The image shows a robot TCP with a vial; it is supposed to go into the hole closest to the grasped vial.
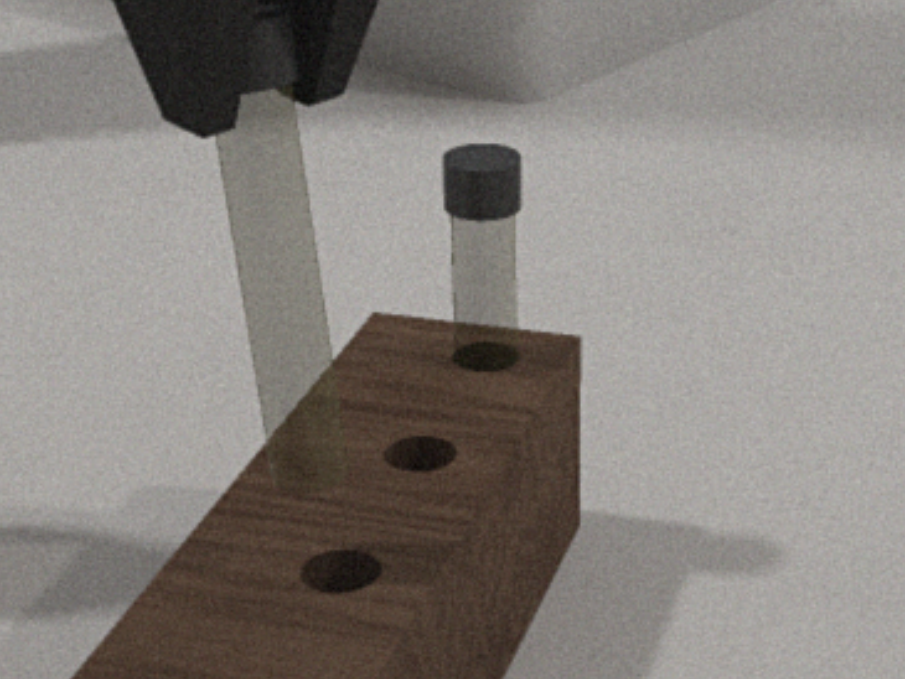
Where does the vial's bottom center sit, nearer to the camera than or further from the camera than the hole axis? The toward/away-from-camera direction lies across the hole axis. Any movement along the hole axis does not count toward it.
Further
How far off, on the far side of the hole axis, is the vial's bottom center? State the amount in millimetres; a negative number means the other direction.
3.0
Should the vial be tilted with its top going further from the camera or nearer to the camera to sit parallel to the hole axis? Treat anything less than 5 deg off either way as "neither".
Nearer
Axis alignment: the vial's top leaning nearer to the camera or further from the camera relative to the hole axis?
Further
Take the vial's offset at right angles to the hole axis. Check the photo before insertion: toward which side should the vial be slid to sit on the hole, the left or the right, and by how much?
The right, 2.6 mm
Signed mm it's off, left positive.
2.6 mm
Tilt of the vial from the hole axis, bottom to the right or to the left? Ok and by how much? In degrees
Right, 4 deg
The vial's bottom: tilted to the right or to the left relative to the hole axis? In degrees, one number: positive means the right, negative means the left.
4
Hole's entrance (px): (340, 570)
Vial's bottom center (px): (311, 478)
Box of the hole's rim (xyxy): [299, 549, 381, 593]
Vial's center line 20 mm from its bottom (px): (285, 311)
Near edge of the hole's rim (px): (342, 593)
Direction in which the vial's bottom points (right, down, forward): [0.09, 0.91, 0.40]
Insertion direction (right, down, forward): [0.00, 0.87, 0.49]
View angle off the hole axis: 58 deg
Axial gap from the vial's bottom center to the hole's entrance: 10.6 mm
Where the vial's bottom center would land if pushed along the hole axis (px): (317, 558)
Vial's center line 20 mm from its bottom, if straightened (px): (300, 317)
